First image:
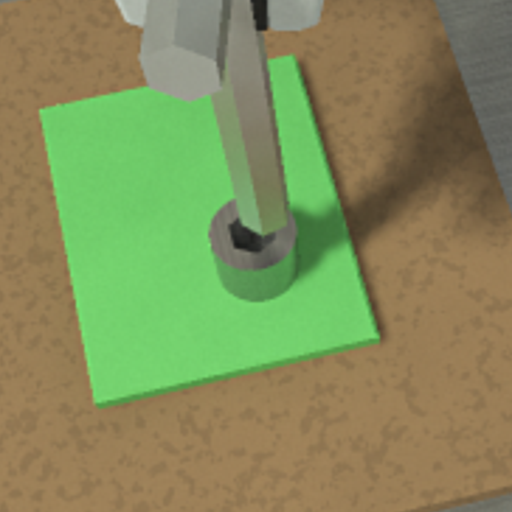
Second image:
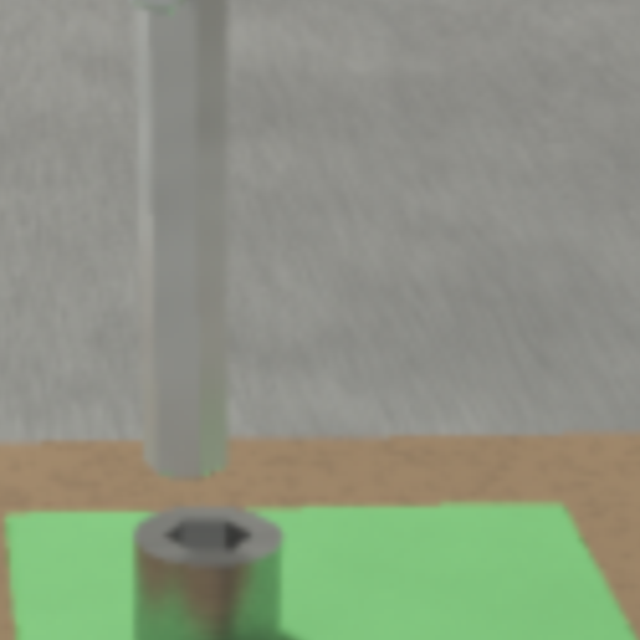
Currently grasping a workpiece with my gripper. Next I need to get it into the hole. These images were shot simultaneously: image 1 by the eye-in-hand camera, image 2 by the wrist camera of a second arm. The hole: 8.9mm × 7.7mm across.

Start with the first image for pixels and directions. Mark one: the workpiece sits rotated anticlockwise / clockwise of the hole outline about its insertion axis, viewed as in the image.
clockwise

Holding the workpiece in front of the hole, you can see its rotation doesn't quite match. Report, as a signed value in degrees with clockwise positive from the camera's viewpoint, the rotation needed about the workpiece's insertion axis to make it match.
-18 degrees

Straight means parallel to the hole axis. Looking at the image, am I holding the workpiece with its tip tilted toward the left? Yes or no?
No

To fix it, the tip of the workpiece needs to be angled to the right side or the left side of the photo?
It needs to be angled to the left side.

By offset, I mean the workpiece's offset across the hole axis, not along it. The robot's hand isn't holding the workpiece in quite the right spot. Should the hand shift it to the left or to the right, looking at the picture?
It should shift it to the left.

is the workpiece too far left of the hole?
no

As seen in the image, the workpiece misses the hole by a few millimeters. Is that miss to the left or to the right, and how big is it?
To the right, 2.6 mm

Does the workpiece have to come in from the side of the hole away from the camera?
No

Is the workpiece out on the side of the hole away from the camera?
No
